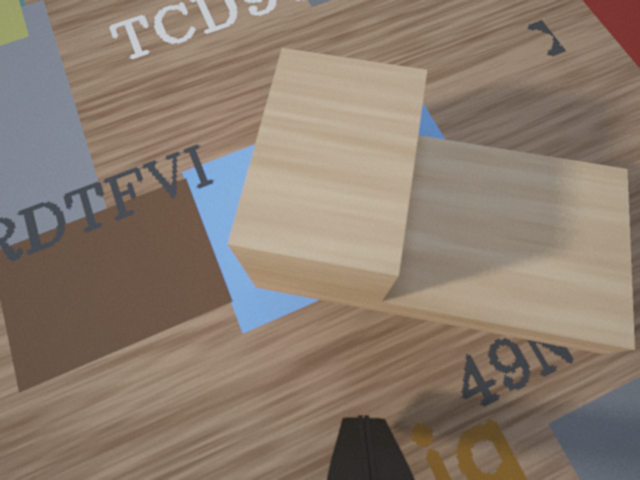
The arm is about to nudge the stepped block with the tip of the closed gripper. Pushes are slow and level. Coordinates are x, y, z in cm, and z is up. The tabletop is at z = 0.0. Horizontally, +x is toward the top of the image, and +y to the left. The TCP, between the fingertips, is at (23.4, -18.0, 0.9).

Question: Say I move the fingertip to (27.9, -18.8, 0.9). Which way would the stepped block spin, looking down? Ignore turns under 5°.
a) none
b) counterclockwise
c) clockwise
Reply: a

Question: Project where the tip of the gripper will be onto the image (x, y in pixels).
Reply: (386, 255)

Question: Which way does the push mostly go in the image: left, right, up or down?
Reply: up
